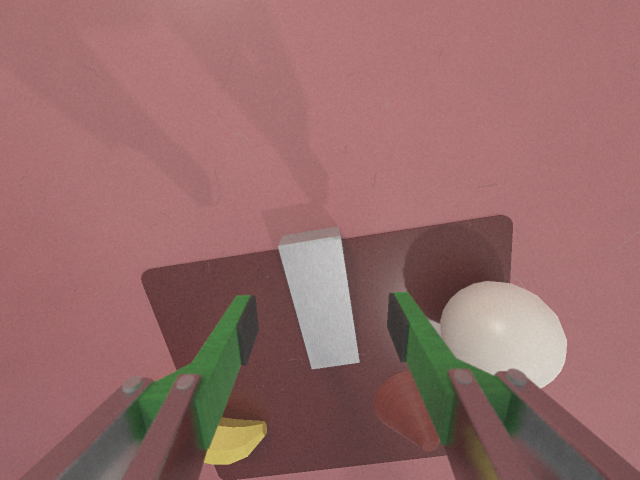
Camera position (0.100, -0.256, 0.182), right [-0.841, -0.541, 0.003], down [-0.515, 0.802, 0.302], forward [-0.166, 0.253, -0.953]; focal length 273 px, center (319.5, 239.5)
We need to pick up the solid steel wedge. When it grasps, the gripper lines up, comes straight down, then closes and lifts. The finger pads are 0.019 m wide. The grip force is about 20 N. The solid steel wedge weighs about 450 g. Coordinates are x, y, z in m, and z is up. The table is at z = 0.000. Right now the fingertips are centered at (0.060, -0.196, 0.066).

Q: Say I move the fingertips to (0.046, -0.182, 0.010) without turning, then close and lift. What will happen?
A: It's held firmly, and lifts cleanly.

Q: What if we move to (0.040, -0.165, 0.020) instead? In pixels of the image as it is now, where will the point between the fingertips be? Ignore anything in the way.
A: (322, 320)

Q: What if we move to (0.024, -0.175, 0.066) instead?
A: (357, 372)

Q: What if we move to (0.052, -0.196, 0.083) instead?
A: (337, 341)

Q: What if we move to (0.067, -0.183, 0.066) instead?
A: (296, 322)

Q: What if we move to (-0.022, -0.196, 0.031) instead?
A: (426, 340)

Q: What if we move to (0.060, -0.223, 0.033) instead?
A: (347, 243)

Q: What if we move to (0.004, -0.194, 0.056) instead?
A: (404, 349)
